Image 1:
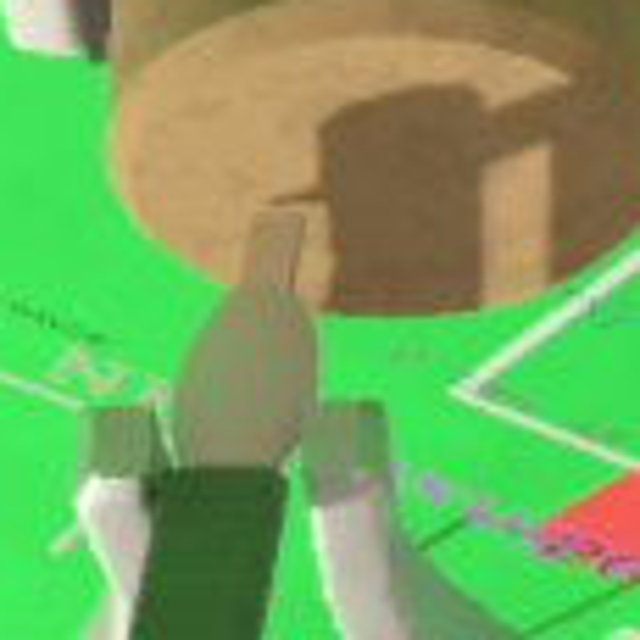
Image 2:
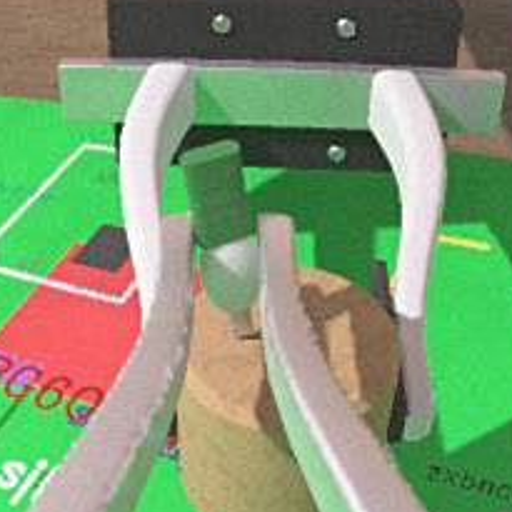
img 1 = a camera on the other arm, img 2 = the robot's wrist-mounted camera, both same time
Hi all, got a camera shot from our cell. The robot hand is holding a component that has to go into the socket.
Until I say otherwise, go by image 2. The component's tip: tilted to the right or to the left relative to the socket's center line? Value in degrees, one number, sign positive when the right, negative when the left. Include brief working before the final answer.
Tip at [243, 334]
30 mm back along its center line: [213, 176]
If it were straight, that would be at [245, 180]
The difference has a component of 32.6 px to the left
At about 7.32 px/mm, that's 32.6 / 7.32 = 4.5 mm
Its back end leans asin(4.5 / 30) = 9° that way, so its tip points to the right
Answer: 9
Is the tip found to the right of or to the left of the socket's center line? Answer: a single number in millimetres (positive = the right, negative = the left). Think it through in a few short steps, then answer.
Tip at [243, 334], socket at [252, 337]
Gap along the axis ≈ 1.0 mm
Pushed straight in, it lands at [243, 339]
Its miss has a component of 9.2 px to the left
Scale that way ≈ 6.3 px/mm
Offset = 9.2 / 6.3 = 1.5 mm
Answer: -1.5
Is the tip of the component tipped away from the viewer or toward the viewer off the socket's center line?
toward
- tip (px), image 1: [280, 216]
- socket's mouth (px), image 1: [302, 199]
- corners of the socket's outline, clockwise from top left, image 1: [272, 196], [331, 196], [332, 203], [273, 203]
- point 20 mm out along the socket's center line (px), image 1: [297, 478]
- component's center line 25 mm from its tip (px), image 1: [210, 560]
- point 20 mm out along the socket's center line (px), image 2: [255, 240]
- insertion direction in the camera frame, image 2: [0.00, 0.77, 0.64]
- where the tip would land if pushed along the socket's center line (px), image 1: [280, 203]
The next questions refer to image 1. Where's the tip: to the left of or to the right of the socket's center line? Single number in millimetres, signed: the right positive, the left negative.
-1.4
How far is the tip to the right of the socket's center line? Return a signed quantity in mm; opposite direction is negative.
-1.4
